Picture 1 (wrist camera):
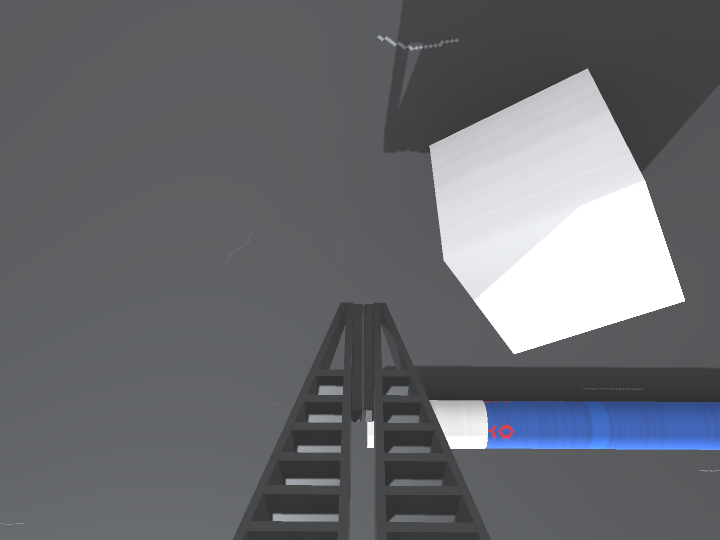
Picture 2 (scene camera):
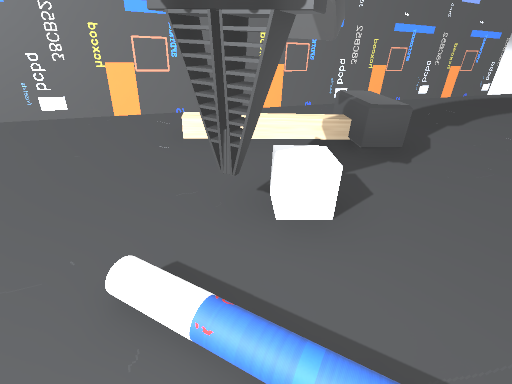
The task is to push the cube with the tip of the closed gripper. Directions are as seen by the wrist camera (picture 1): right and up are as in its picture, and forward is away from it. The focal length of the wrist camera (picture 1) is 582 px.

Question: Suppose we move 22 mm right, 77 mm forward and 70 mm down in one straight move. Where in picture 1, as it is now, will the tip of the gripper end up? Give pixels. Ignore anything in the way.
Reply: (421, 490)

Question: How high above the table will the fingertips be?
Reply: 22 mm

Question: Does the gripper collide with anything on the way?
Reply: No
